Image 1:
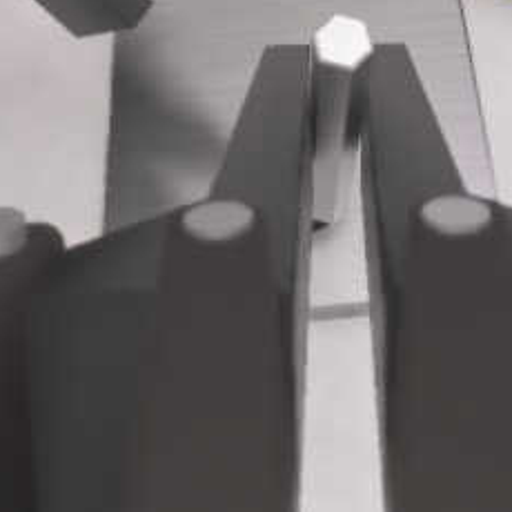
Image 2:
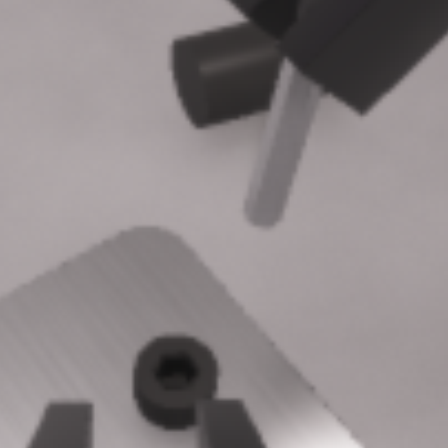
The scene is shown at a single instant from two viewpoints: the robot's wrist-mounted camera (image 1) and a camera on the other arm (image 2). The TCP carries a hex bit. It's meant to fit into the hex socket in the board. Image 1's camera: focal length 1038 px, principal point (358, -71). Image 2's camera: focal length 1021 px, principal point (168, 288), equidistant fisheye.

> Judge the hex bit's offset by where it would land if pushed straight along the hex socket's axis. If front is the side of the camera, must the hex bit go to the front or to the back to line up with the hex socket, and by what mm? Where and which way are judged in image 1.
To the back, 17 mm.
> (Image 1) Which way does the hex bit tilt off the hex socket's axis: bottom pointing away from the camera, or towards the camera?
Away
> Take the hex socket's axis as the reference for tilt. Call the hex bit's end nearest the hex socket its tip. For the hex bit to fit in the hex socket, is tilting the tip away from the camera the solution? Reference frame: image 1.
No
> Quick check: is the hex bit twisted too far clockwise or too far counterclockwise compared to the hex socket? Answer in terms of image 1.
clockwise
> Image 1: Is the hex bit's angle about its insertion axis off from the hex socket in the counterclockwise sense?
No.
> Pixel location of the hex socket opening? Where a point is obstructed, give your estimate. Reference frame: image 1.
(305, 174)
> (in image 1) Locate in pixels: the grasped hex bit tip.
(327, 204)
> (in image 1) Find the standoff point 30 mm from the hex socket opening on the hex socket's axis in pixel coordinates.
(297, 88)
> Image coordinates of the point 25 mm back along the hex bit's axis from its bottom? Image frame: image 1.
(332, 153)
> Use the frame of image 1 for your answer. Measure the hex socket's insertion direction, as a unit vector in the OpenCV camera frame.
[0.00, 0.62, 0.79]
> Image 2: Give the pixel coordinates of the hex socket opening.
(176, 370)
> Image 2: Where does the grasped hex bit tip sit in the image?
(261, 217)
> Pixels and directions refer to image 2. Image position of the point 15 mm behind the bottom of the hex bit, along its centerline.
(283, 142)
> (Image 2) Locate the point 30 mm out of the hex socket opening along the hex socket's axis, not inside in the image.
(183, 265)
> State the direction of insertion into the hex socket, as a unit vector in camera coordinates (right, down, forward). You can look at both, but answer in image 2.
[-0.03, 0.55, 0.83]
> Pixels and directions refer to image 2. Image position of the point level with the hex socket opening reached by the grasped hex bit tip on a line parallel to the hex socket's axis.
(245, 308)
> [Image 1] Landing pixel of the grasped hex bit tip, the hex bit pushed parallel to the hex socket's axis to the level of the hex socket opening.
(330, 268)
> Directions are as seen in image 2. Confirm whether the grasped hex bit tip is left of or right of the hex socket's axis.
Right
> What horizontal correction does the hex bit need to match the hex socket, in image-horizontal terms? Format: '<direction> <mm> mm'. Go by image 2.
left 10 mm
